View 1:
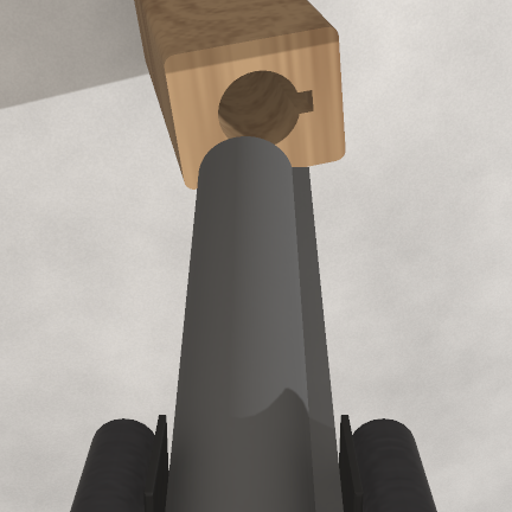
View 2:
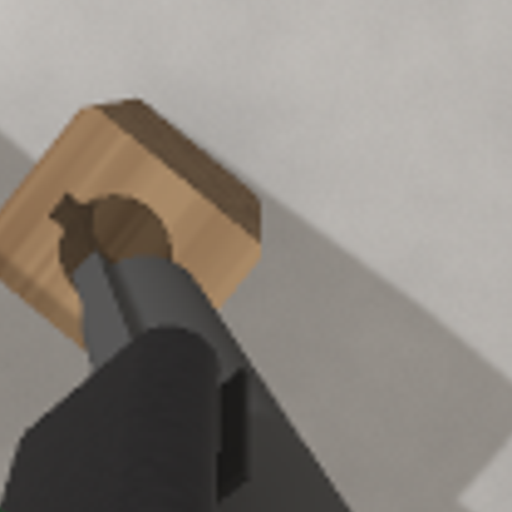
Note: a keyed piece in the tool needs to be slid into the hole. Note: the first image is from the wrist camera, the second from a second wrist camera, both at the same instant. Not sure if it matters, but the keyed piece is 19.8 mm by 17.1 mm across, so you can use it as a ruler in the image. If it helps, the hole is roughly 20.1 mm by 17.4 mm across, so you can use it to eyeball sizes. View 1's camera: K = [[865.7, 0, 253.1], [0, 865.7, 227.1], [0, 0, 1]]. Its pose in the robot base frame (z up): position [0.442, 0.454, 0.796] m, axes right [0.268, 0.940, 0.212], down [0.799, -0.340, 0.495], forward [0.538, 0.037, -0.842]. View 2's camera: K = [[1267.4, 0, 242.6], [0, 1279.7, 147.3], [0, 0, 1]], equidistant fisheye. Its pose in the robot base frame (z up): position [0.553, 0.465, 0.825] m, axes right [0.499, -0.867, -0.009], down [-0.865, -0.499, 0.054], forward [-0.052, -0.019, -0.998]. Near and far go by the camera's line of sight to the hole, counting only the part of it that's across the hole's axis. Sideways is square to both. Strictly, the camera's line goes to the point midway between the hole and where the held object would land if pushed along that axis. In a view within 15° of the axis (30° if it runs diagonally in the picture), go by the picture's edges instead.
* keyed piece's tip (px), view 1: (245, 177)
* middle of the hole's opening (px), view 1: (259, 110)
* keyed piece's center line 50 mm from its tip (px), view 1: (243, 378)
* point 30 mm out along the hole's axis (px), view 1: (296, 175)
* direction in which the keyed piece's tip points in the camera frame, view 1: [0.00, -0.58, 0.82]
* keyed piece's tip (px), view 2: (144, 318)
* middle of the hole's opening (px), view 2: (115, 251)
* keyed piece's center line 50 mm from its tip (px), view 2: (210, 463)
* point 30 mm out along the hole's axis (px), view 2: (89, 283)
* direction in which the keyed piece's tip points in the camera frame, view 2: [-0.20, -0.15, 0.97]
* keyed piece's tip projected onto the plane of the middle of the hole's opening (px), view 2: (159, 286)
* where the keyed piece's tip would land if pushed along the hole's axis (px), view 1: (219, 119)

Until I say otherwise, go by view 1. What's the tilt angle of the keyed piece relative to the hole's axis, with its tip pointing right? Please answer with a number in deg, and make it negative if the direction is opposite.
13.2

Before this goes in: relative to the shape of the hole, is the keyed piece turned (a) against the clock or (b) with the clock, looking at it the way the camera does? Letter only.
b

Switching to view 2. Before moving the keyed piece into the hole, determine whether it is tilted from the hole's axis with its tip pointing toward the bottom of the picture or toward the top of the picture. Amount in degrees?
up, 5.3 degrees

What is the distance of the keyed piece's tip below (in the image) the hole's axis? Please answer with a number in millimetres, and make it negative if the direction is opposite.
5

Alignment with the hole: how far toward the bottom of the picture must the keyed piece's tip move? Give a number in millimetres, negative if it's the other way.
-5
